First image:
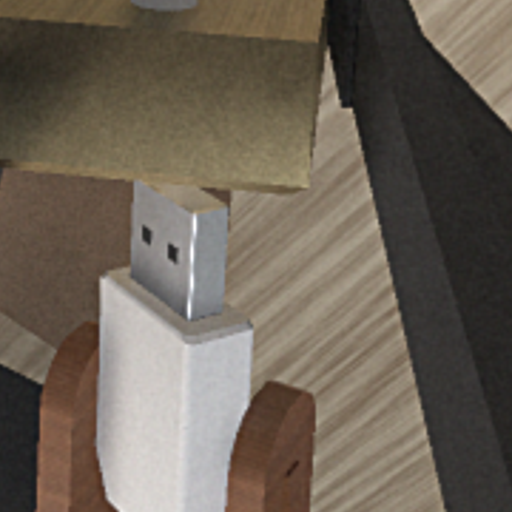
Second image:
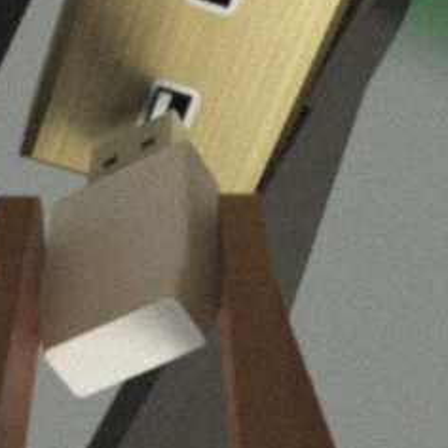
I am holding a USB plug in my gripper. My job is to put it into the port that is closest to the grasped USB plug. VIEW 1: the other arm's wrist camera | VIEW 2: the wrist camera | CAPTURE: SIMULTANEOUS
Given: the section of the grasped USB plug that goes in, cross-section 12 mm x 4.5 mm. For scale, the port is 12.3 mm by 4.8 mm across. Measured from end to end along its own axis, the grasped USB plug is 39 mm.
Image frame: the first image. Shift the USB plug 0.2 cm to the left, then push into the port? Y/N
No. Twist the USB plug 41° anticlockwise, as seen from its tail end. Then make that move, and guide it straight in.
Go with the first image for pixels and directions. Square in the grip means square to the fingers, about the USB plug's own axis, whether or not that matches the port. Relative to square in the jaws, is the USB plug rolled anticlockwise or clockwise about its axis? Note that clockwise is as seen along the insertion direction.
anticlockwise
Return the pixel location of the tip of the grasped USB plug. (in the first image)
(180, 189)
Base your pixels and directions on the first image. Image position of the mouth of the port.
(158, 149)
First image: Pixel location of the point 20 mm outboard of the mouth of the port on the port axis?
(151, 323)
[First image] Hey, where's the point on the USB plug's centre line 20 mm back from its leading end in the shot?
(171, 364)
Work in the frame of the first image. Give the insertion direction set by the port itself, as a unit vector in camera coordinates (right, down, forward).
[0.04, -0.97, -0.22]
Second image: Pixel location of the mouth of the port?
(160, 130)
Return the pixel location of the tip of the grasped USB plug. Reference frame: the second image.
(140, 142)
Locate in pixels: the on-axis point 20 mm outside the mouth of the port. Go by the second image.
(157, 216)
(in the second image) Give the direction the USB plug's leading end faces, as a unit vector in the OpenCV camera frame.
[0.02, -0.57, 0.82]
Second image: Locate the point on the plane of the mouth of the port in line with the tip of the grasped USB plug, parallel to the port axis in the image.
(141, 125)
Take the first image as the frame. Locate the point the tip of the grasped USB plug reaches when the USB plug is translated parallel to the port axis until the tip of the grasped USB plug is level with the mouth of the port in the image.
(182, 151)
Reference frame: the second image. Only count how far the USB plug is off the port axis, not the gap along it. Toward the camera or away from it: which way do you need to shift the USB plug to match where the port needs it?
Away
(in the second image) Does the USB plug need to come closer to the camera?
No.
